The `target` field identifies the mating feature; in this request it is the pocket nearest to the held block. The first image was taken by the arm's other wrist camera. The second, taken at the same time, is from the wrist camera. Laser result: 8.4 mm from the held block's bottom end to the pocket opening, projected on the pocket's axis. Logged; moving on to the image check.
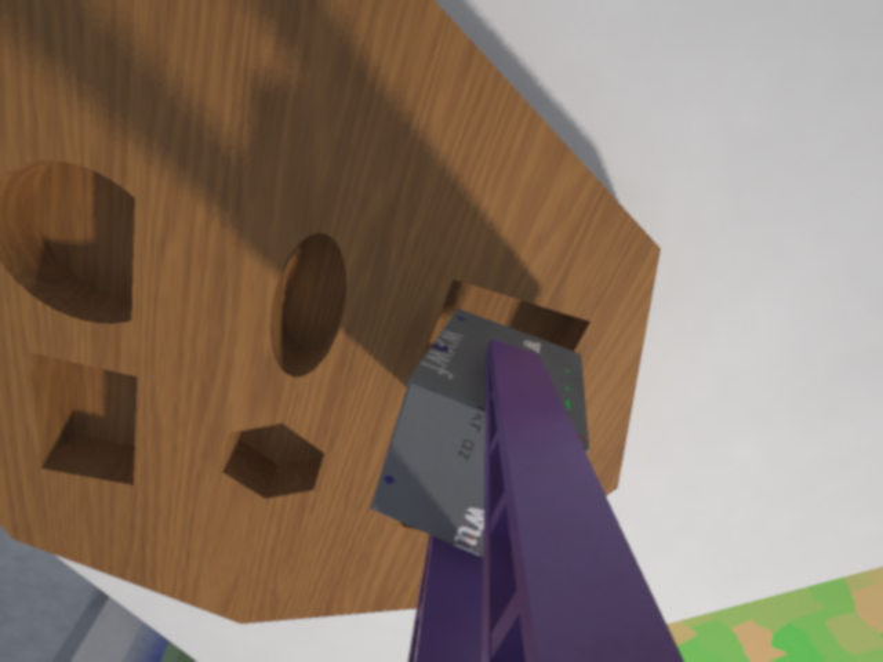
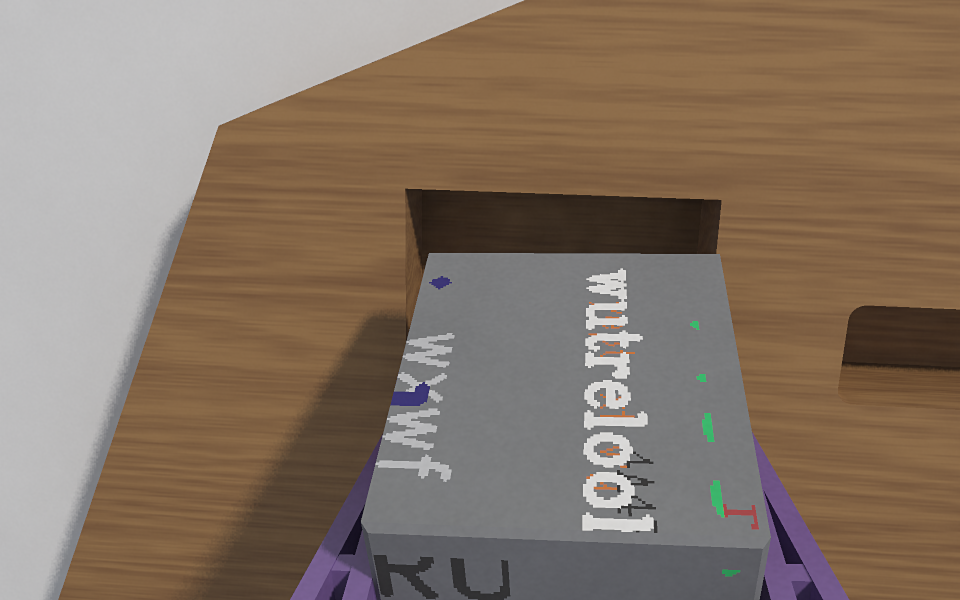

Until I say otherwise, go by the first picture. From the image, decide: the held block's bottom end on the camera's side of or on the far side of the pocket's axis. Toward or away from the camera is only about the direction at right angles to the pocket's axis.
Far side
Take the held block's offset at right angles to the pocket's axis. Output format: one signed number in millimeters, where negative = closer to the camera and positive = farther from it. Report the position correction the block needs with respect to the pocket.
-2.3
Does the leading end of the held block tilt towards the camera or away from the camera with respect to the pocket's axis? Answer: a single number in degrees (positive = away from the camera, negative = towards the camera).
11
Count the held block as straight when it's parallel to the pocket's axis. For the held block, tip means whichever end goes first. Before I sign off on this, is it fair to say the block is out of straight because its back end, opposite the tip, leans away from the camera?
No
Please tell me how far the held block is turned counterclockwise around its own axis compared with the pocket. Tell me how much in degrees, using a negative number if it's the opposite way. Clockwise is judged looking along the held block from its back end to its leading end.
3
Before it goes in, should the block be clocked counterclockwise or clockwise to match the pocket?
clockwise
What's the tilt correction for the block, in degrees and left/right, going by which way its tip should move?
14° left
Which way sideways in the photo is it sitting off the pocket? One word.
left
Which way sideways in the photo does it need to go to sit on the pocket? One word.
right
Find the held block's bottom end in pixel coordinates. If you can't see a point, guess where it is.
[497, 383]
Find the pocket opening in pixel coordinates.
[495, 362]
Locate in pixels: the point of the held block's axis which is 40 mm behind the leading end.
[475, 457]
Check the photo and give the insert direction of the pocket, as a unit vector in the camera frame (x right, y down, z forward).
[-0.05, -0.48, 0.87]
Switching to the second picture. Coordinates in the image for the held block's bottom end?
[572, 360]
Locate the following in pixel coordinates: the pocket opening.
[554, 341]
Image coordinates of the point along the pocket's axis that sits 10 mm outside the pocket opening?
[554, 365]
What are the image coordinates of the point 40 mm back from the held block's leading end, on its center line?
[564, 580]
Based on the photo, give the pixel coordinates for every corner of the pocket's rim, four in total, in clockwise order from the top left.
[405, 188], [721, 199], [692, 483], [406, 466]
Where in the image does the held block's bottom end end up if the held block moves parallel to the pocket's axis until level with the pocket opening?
[571, 341]
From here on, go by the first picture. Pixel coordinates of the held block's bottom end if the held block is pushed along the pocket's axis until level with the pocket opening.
[493, 369]
